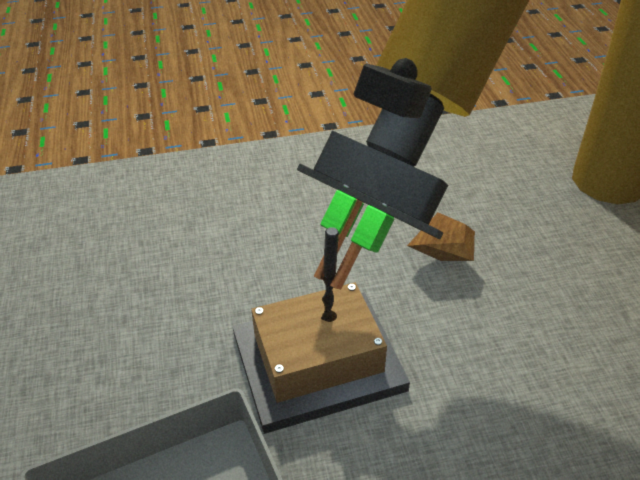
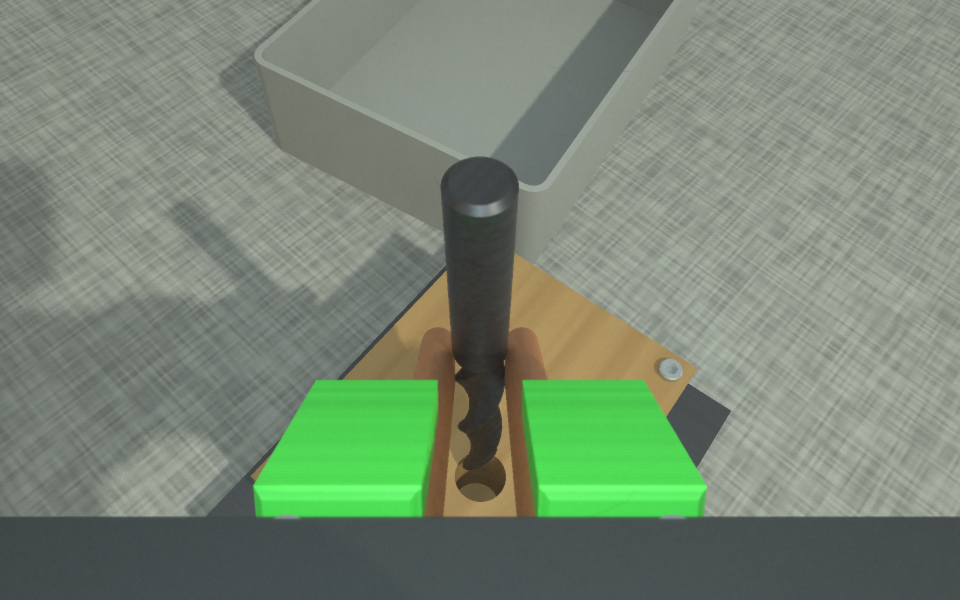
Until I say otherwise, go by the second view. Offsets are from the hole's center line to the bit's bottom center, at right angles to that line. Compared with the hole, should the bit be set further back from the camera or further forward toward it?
Further forward
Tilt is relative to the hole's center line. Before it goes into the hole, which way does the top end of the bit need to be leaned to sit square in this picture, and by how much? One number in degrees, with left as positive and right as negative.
-3°
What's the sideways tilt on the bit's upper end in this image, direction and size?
Left, 3°
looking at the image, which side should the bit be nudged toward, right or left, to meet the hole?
right
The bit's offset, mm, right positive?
-1 mm
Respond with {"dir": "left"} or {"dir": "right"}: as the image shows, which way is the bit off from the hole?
{"dir": "left"}
